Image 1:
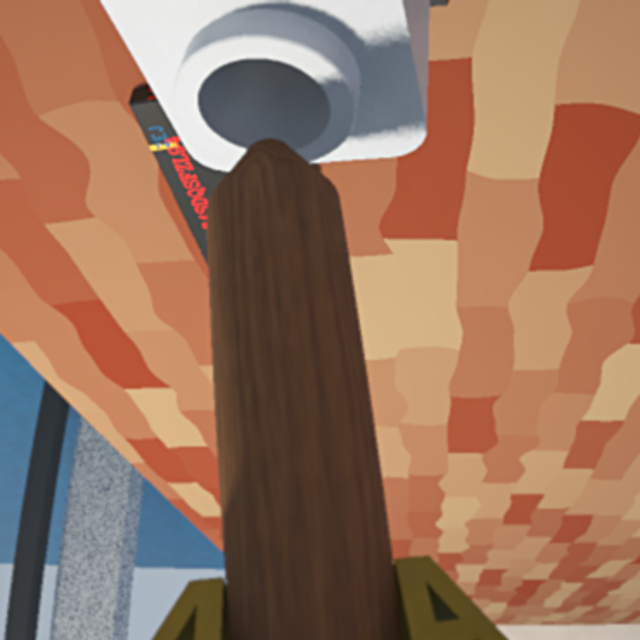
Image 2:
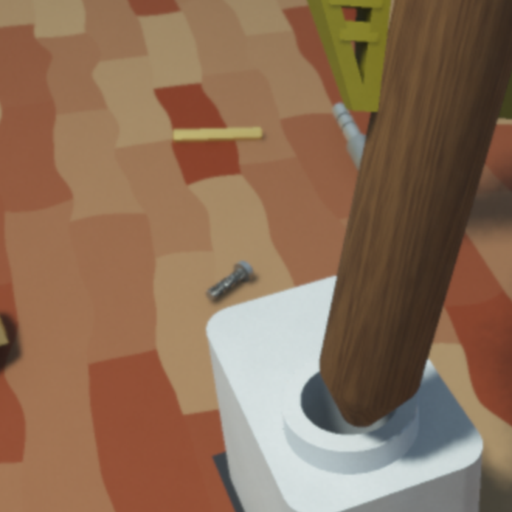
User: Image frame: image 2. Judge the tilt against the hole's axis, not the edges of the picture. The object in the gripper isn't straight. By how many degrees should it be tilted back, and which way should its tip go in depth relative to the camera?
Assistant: 2.4°, tip away from the camera

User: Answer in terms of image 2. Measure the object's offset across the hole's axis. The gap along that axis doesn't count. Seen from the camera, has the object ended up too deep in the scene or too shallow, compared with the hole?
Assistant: Too shallow

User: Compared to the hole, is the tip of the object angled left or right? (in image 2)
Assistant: Left.

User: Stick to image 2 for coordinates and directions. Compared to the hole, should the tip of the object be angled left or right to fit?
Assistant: Right.

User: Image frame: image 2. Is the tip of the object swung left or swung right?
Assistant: It's swung left.

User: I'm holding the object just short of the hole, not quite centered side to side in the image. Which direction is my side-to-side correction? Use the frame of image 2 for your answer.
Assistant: Leftward.
